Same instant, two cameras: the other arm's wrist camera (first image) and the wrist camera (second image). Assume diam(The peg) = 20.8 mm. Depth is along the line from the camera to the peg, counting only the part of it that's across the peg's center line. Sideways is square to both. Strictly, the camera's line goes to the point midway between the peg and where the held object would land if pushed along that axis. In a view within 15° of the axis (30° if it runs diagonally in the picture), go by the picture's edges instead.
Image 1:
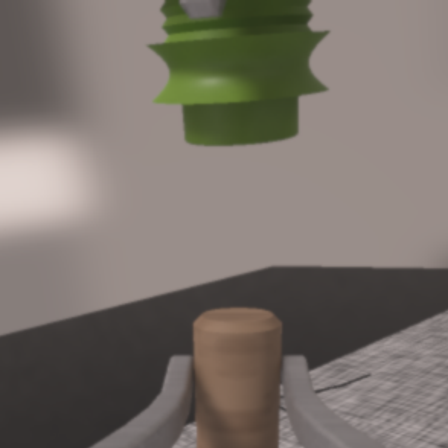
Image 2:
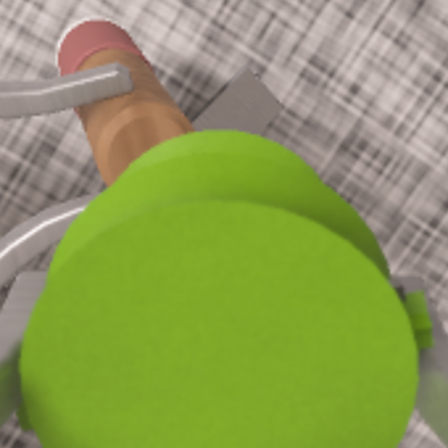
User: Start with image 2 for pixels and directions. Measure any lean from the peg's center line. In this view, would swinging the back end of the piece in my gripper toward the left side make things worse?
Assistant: Yes
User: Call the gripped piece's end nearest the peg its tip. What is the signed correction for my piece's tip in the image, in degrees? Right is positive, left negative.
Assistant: -12.1°
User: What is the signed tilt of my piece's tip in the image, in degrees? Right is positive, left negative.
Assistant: 12.1°
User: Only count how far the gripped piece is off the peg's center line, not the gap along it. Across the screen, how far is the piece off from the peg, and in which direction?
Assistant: 4 mm to the right
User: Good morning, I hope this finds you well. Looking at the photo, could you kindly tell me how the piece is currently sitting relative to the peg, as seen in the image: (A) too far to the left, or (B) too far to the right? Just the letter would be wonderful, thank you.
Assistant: B
